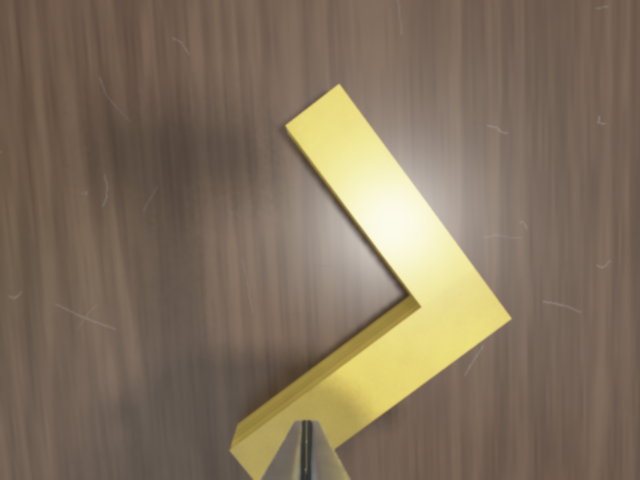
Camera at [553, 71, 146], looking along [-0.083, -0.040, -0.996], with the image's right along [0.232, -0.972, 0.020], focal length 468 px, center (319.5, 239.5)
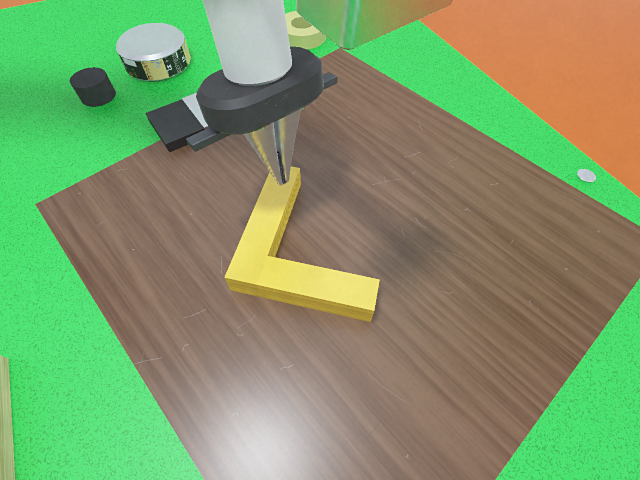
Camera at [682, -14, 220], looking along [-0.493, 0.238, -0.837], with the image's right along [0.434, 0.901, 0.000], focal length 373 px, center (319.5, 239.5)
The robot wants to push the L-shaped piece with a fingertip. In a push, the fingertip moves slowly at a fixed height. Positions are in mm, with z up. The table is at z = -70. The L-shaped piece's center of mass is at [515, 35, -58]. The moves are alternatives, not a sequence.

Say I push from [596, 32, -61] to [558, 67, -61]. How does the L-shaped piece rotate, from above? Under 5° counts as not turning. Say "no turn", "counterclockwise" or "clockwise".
counterclockwise

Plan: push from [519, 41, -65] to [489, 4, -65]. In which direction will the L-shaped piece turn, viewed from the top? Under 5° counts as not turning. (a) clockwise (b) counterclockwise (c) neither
c

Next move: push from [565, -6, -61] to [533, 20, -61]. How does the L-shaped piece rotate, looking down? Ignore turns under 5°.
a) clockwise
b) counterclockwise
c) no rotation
c

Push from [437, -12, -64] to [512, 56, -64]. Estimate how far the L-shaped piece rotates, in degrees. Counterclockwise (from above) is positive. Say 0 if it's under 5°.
-26
